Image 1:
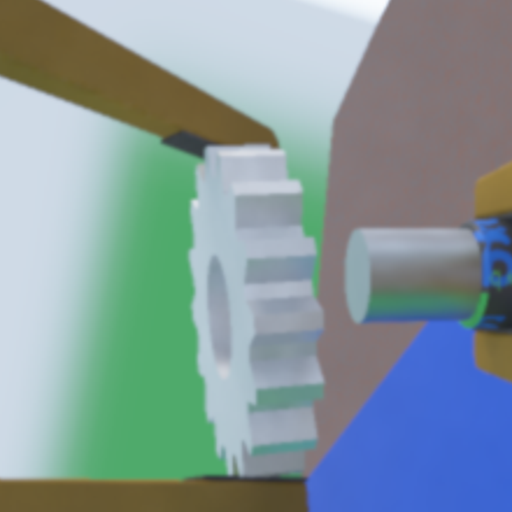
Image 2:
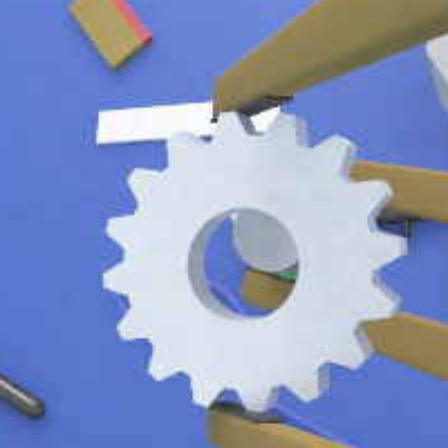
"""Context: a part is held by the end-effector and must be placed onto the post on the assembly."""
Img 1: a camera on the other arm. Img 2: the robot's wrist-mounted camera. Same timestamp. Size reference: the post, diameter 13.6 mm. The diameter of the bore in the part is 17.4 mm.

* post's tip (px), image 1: (357, 276)
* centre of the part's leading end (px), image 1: (278, 313)
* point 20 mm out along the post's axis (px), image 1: (221, 278)
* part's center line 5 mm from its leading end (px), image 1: (243, 315)
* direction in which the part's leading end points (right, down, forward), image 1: [0.96, -0.10, 0.27]
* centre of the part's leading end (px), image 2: (255, 262)
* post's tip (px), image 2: (271, 231)
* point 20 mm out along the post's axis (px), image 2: (236, 226)
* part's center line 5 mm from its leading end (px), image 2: (247, 264)
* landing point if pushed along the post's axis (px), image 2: (275, 264)
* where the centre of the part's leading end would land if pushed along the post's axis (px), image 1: (362, 311)
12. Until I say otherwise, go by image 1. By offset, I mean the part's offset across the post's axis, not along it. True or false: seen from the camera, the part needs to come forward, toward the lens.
False
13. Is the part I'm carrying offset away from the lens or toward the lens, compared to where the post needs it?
It's offset toward the lens.
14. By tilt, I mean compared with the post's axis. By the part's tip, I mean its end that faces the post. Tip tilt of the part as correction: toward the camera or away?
As correction, the tip should be tilted 3° toward the camera.
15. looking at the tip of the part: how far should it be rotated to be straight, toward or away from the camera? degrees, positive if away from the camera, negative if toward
-3°
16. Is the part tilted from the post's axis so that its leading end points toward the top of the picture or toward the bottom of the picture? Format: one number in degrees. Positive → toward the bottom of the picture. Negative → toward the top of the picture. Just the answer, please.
-3
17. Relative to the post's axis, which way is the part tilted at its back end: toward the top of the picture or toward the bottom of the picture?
down
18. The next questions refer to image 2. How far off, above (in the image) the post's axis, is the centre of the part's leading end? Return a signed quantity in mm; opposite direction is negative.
-5.3
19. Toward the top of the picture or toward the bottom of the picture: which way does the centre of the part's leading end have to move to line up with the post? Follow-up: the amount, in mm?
up, 5.3 mm
